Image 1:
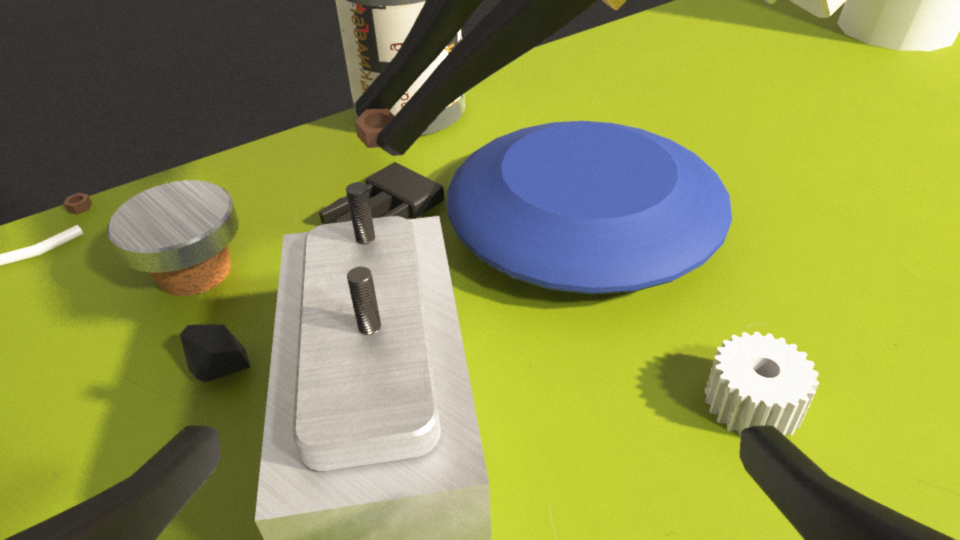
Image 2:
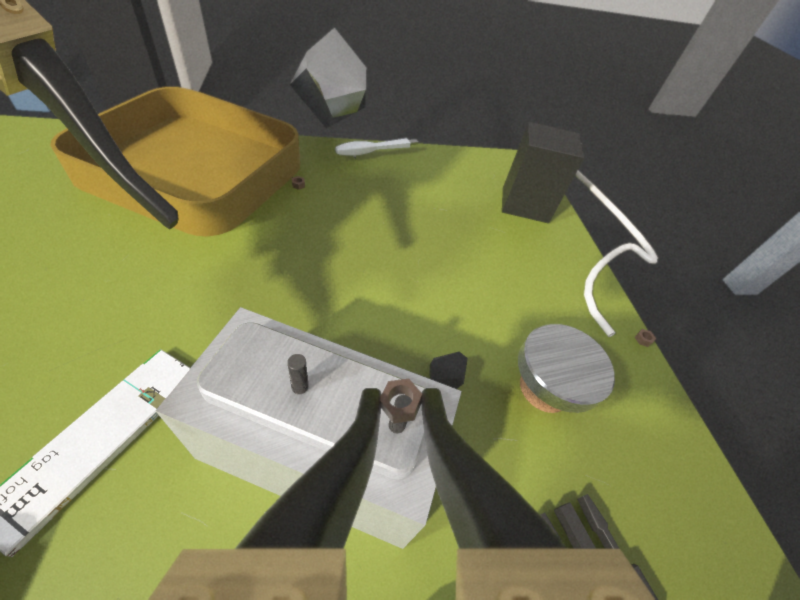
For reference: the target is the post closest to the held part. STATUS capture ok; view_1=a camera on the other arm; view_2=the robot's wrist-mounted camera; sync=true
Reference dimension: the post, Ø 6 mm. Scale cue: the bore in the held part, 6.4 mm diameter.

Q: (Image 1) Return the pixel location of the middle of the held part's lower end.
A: (378, 136)
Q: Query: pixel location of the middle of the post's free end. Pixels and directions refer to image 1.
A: (356, 187)
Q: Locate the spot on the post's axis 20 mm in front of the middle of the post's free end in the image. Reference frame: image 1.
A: (344, 122)
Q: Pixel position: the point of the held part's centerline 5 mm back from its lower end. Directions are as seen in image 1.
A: (376, 120)
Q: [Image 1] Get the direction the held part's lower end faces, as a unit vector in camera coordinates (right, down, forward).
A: [-0.03, 0.64, 0.77]
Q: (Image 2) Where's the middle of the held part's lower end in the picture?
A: (401, 405)
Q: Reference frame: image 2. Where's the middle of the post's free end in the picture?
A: (404, 403)
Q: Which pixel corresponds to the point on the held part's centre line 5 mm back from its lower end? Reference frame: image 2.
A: (400, 396)
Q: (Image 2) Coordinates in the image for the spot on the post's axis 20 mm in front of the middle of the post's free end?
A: (414, 371)
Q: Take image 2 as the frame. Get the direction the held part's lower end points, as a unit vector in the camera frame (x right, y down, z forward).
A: [0.03, 0.65, 0.76]
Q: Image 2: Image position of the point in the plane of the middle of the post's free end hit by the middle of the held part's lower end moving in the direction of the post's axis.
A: (394, 427)
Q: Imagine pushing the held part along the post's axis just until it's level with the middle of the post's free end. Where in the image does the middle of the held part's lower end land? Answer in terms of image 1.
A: (385, 184)
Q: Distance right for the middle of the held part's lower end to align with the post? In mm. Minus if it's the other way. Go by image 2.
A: 0.6
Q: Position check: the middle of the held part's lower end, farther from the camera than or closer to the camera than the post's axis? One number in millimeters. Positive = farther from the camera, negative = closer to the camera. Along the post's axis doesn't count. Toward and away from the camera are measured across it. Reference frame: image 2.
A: -8.2
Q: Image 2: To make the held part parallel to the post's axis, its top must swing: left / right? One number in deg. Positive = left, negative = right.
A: -9.6
